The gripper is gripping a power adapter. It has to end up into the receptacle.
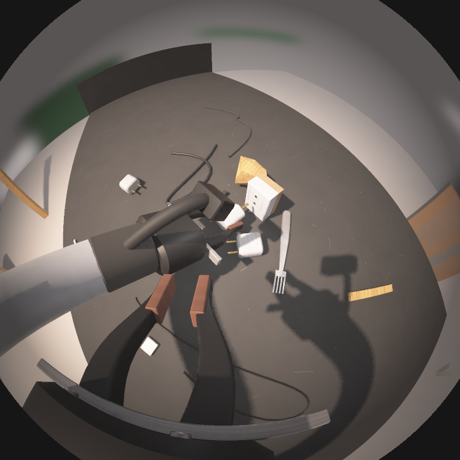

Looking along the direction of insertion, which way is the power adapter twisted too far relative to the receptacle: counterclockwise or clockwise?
clockwise
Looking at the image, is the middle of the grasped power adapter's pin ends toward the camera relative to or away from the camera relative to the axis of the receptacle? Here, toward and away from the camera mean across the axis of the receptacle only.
away
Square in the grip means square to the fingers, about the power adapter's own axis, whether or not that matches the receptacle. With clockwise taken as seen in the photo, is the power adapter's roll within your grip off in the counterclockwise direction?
No
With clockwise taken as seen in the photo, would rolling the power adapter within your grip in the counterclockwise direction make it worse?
No
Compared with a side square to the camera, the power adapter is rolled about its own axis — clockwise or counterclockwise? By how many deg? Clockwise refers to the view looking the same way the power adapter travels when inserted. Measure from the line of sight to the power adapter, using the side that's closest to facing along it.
Can't tell exactly from this view: somewhere between 18.0° clockwise and 16.0° counterclockwise. I'd look again from closer, or from another side.
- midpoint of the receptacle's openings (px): [255, 200]
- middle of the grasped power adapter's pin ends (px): [245, 205]
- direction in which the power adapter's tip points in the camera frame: [0.73, -0.61, 0.31]
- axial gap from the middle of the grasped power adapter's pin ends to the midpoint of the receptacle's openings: 12 mm
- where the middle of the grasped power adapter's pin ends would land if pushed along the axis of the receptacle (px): [250, 201]
